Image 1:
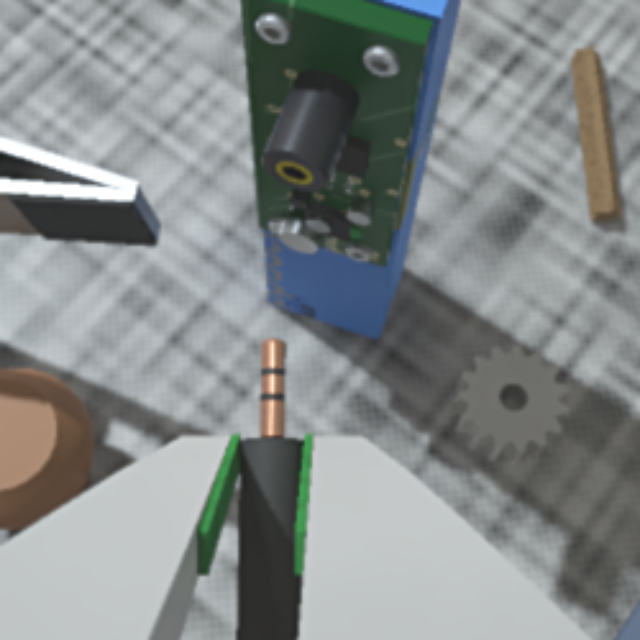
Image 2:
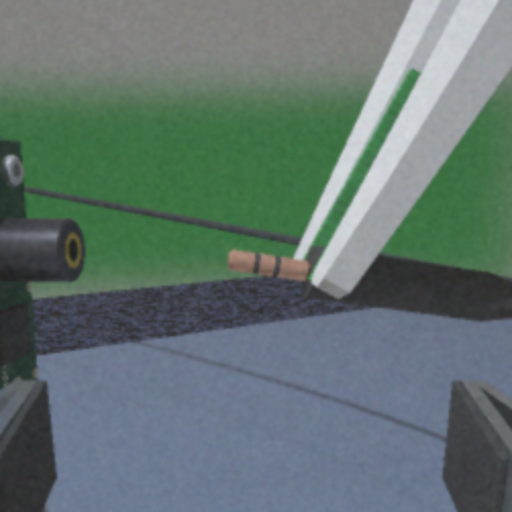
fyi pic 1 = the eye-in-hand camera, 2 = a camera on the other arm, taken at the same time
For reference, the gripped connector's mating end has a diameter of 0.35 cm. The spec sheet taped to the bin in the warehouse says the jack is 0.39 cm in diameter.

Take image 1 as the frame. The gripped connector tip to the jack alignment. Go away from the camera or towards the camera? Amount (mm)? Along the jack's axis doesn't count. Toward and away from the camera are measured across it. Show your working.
Image 1: tip at (273, 340), jack at (294, 172)
Image 2: tip at (228, 259), jack at (73, 250)
Let g be the gap along the axis, d the offset away from image 1's camera, and s the offset to the right in image 1
s ≈ 6.0 mm
In image 1 it looks 22.8 mm out along the axis: 0.89 g + 0.45 d - 0.01 s = 22.8
In image 2 it looks 1.3 mm across the axis (down is positive): 1.0 d + 0.07 s = 1.3
Solving: g = 25.2 mm, d = 0.9 mm
=> 0.9 mm towards

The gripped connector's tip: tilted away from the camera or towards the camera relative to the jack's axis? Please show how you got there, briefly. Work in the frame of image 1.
If it were straight, the gripped connector would be seen about 72° from end-on
It's seen about 80° from end-on
Its tail end leans 80 - 72 = 8° away from the camera, so its tip points towards the camera
=> towards

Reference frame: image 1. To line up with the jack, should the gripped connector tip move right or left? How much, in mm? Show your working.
Tip at (273, 340), jack at (294, 172)
Gap along the axis ≈ 25.1 mm
Pushed straight in, it lands at (331, 190)
Its miss has a component of 40.7 px right
Scale that way ≈ 6.73 px/mm
Offset = 40.7 / 6.73 = 6.0 mm
=> 6.0 mm left

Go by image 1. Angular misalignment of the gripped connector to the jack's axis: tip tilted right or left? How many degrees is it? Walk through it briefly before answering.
Tip at (273, 340)
30 mm back along its center line: (270, 560)
If it were straight, that would be at (195, 544)
The difference has a component of 77.9 px right
At about 7.56 px/mm, that's 77.9 / 7.56 = 10.3 mm
Its tail end leans asin(10.3 / 30) = 20° that way, so its tip points left
=> 20 degrees left
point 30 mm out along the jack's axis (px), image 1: (221, 353)
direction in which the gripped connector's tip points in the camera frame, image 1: [0.00, -0.97, 0.23]
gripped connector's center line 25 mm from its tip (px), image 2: (370, 280)
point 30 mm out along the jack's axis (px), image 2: (249, 252)
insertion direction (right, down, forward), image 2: [-0.98, -0.03, 0.20]
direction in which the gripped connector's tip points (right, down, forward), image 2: [-0.98, -0.13, -0.16]
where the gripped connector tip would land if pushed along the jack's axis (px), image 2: (87, 258)

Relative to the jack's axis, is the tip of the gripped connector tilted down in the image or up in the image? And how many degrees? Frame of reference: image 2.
8 degrees up

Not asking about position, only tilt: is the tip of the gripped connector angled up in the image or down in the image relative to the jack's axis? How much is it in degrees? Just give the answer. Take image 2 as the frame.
8 degrees up
